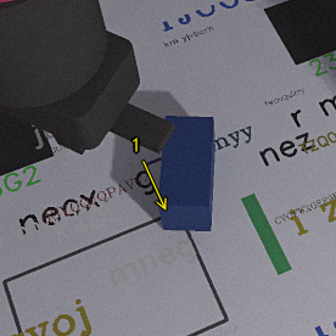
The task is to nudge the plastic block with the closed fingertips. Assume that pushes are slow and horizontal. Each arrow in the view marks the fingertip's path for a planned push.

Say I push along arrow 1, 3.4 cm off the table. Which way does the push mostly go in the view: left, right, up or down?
down

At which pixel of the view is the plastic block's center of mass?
[188, 174]

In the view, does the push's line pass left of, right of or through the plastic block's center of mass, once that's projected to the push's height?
Left of it

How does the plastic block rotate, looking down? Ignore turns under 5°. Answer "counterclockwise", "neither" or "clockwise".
counterclockwise
